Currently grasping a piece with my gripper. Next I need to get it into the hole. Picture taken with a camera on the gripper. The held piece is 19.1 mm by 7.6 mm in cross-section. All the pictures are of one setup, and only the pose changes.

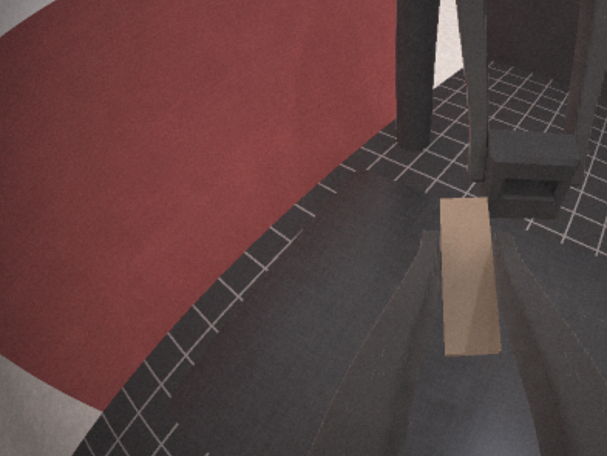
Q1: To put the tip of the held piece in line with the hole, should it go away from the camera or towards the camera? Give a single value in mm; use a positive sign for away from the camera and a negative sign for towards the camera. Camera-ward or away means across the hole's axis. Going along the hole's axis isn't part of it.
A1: -3.8

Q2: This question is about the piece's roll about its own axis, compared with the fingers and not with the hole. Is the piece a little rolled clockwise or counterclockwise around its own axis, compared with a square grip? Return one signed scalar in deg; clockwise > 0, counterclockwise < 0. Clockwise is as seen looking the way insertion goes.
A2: 0

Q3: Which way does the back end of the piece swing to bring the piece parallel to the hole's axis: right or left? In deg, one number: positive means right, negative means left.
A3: -3

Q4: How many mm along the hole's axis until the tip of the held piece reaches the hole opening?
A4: 1.2 mm

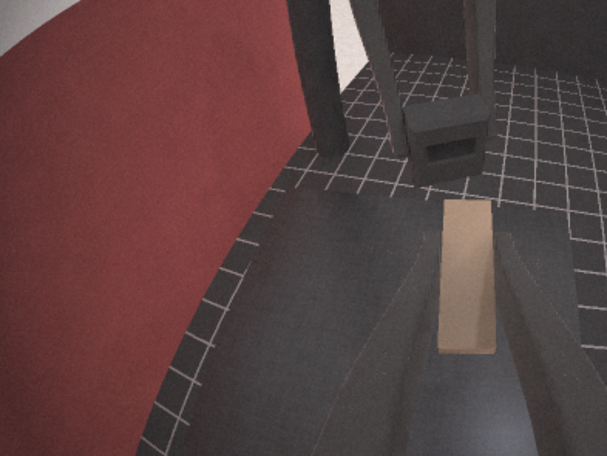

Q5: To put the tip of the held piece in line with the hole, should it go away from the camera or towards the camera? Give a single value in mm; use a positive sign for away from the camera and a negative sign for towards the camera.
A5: -7.6

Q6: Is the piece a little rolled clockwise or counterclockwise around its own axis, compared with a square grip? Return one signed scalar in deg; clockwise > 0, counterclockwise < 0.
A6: 0

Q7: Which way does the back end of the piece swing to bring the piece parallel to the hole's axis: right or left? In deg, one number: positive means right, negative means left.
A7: 17

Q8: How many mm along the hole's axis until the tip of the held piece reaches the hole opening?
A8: 23.9 mm

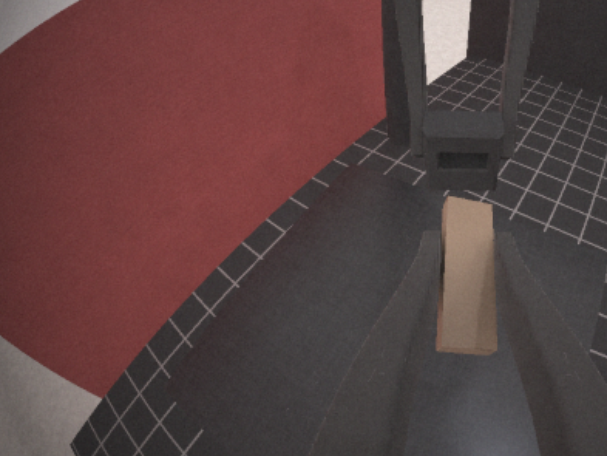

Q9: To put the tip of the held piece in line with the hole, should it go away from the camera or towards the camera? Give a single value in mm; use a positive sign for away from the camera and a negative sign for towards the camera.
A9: -1.7

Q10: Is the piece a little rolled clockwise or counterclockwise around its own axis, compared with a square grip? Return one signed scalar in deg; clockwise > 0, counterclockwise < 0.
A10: 15

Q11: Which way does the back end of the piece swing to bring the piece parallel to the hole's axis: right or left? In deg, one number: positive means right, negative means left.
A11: 0

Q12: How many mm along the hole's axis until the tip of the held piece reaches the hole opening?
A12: 23.0 mm

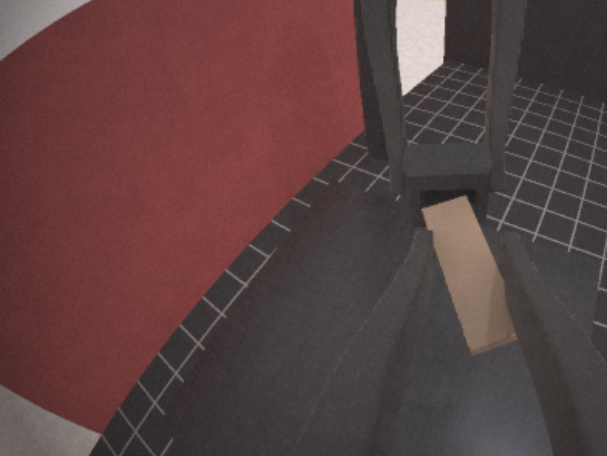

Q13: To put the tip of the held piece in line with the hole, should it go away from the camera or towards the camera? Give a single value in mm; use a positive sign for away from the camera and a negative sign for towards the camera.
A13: -1.7

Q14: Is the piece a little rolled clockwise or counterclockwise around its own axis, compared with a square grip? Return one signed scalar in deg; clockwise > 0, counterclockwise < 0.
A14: -7

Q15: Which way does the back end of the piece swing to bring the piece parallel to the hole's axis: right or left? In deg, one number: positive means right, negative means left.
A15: -15

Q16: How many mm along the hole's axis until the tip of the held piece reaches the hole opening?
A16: 2.6 mm

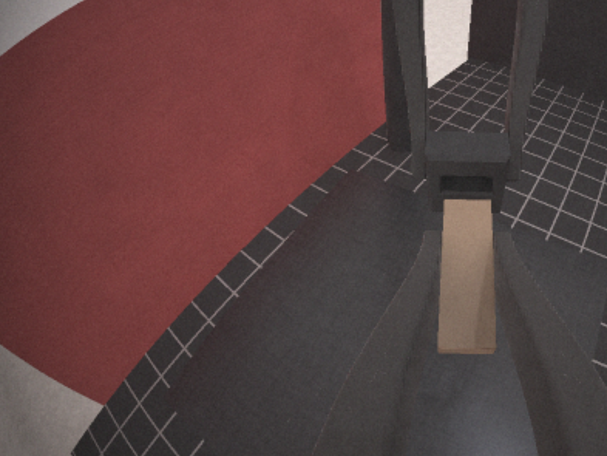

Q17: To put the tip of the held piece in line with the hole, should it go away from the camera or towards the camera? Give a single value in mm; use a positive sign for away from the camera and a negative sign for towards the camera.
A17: 0.0

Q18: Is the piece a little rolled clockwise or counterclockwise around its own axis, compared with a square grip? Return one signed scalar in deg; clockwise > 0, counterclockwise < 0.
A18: 0

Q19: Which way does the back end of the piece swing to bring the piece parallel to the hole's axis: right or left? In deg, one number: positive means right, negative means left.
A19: 0

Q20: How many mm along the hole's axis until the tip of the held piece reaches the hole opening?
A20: 10.5 mm

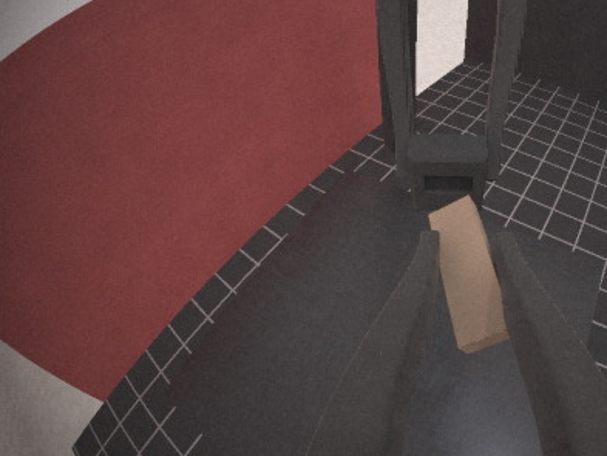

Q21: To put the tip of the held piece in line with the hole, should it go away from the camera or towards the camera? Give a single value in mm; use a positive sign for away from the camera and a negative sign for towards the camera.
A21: 3.8

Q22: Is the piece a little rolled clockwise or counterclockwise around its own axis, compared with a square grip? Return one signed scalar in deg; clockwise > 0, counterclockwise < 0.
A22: -27

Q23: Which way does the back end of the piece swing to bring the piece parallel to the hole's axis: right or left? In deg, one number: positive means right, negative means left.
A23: -13

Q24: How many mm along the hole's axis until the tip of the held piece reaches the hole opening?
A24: 16.6 mm

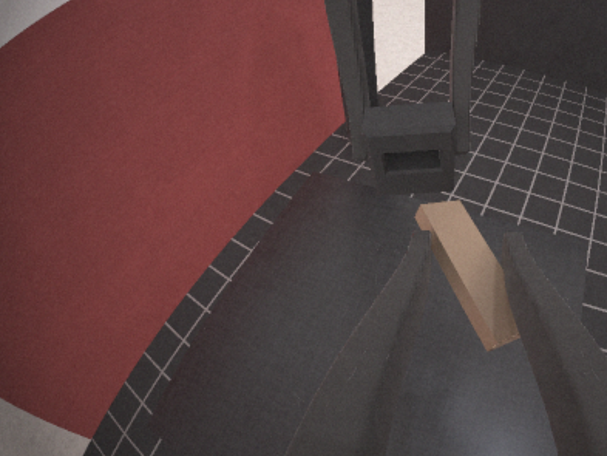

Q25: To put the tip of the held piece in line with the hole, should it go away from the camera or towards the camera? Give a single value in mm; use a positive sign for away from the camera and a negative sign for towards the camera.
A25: -15.2

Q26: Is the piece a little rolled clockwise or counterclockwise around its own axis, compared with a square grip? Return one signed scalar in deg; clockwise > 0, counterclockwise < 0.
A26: 24

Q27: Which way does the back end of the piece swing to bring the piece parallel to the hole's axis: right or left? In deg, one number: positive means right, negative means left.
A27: -21

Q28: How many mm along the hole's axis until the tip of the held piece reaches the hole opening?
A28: 12.1 mm

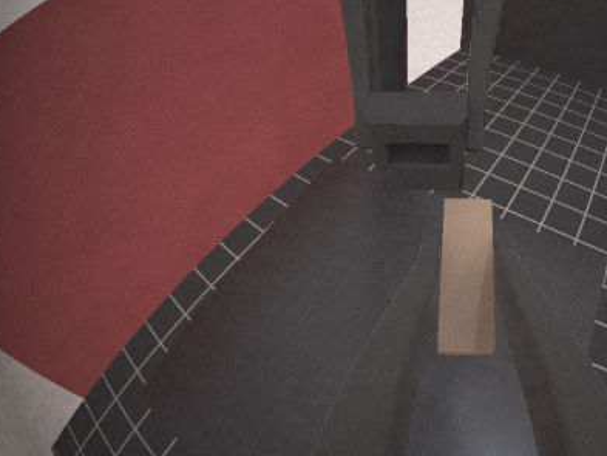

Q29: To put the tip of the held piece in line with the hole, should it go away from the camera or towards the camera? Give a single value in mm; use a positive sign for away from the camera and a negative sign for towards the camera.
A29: -24.8

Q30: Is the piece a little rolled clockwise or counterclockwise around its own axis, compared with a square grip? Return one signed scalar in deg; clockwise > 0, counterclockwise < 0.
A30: 0

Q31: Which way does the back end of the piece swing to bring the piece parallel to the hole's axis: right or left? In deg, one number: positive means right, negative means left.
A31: 0

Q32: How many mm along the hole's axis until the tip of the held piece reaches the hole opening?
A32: 2.0 mm
